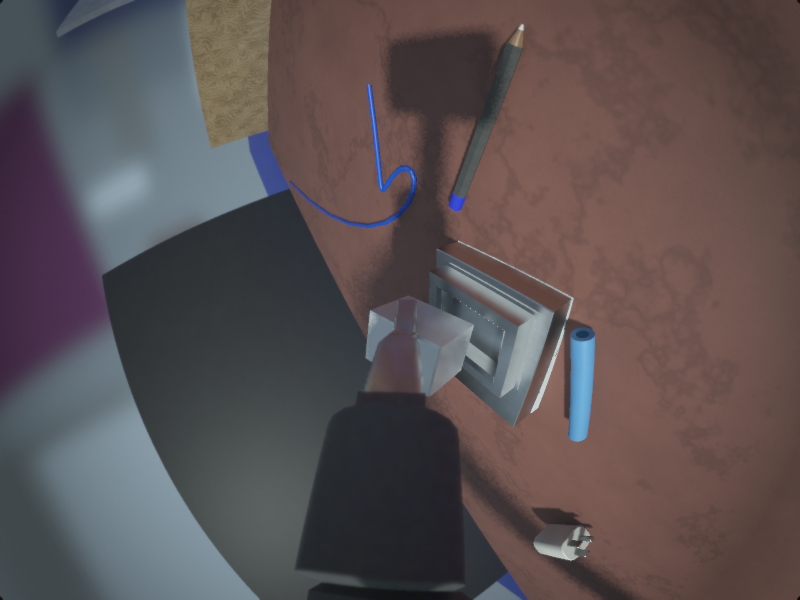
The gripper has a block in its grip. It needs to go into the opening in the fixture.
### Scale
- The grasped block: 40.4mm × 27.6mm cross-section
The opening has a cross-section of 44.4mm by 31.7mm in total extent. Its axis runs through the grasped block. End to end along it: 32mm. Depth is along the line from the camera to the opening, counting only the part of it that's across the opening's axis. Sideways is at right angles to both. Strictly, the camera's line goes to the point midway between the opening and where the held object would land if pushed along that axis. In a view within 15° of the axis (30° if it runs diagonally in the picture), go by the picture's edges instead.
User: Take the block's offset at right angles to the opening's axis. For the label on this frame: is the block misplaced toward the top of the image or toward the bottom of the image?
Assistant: Top
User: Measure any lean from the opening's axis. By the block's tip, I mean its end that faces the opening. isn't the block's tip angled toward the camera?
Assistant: no
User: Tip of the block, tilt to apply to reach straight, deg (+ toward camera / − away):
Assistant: 21°
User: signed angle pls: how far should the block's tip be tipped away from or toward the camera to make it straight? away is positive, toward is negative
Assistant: -21°
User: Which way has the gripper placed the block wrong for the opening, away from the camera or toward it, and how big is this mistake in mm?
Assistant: Away from the camera, 8 mm.
